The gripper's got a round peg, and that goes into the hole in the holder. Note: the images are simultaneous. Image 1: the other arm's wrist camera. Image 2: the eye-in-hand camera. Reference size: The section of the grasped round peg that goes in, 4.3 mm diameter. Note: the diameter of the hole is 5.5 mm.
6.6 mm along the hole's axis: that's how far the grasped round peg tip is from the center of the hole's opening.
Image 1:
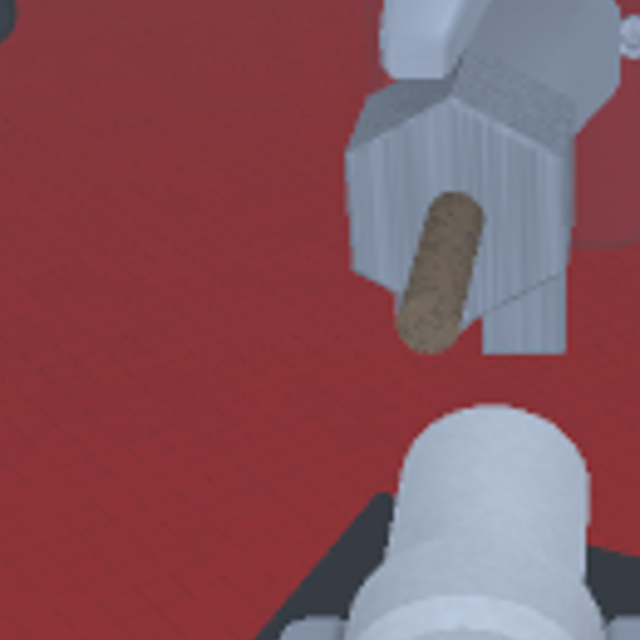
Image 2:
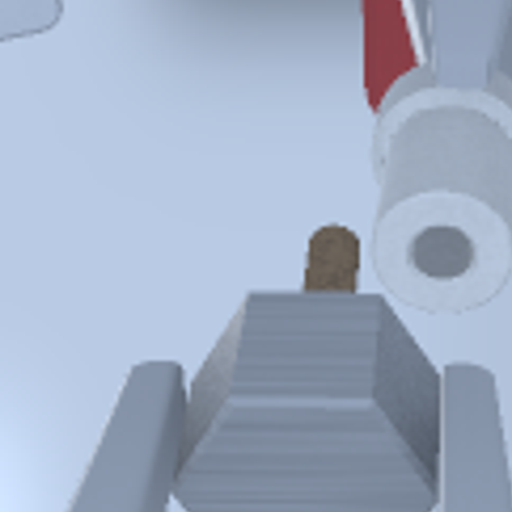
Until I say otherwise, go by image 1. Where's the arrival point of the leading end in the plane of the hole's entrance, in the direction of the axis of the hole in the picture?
(418, 373)
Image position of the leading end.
(428, 325)
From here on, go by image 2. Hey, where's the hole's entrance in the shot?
(442, 256)
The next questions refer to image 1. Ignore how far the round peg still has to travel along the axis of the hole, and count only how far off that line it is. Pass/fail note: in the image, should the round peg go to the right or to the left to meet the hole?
To the right
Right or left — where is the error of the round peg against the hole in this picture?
Left
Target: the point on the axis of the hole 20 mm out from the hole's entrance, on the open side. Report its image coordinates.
(512, 340)
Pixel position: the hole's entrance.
(495, 483)
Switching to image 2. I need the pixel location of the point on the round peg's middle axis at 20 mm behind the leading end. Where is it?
(317, 392)
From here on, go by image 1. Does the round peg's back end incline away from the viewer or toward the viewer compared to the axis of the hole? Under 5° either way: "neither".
neither
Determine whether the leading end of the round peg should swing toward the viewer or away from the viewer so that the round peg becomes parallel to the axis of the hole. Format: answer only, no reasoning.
away
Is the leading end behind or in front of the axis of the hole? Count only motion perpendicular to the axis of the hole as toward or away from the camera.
in front
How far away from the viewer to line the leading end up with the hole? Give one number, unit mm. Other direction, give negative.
8
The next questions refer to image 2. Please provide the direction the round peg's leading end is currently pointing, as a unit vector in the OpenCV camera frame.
[0.05, -0.54, 0.84]
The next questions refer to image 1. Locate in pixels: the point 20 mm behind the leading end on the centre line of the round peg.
(457, 209)
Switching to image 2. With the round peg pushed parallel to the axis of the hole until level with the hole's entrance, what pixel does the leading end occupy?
(342, 207)
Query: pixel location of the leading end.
(334, 246)
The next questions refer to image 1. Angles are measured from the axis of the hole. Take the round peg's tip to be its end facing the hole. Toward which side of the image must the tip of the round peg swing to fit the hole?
Right
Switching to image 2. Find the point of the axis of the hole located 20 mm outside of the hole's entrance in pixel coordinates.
(428, 390)
